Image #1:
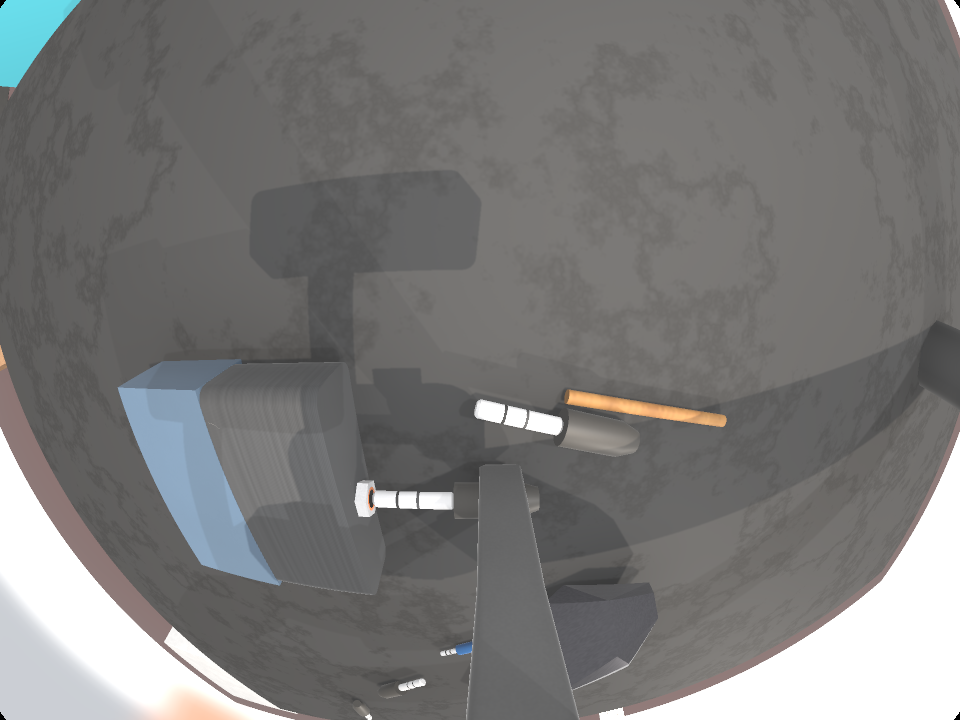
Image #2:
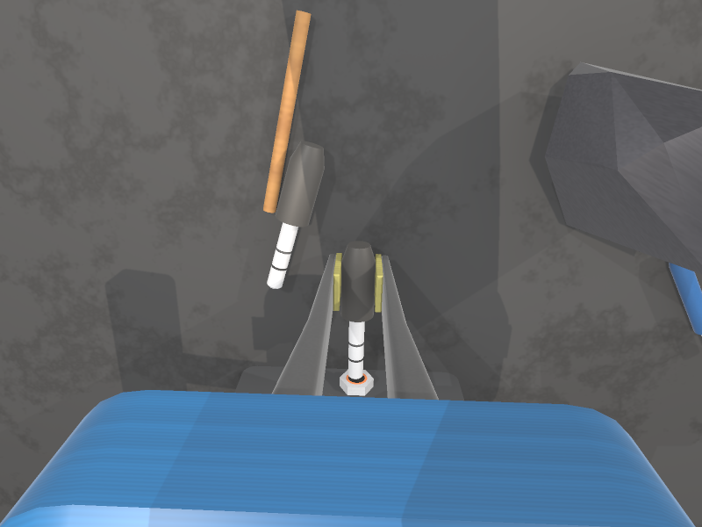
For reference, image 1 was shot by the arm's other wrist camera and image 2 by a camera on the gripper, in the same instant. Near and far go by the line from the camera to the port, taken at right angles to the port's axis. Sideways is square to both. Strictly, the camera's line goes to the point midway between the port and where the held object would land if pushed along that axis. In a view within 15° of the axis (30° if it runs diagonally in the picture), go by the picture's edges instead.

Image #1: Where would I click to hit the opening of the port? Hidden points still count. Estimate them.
(371, 498)
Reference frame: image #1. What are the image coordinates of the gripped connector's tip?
(374, 498)
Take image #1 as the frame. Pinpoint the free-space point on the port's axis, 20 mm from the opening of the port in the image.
(424, 500)
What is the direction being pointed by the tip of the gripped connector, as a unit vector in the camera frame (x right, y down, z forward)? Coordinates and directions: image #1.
[-1.00, 0.02, 0.00]
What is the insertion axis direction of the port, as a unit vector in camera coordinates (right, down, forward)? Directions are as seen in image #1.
[-1.00, 0.02, 0.00]
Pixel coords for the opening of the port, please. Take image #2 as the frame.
(356, 377)
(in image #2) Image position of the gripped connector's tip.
(355, 376)
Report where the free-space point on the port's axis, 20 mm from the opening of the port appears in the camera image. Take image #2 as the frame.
(357, 337)
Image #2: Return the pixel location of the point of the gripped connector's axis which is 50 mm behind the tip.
(358, 268)
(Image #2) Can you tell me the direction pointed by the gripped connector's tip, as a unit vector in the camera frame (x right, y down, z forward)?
[-0.02, 0.92, 0.38]
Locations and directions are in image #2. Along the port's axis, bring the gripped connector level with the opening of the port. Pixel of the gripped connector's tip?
(355, 378)
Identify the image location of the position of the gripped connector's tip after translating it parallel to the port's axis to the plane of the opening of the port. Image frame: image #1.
(371, 498)
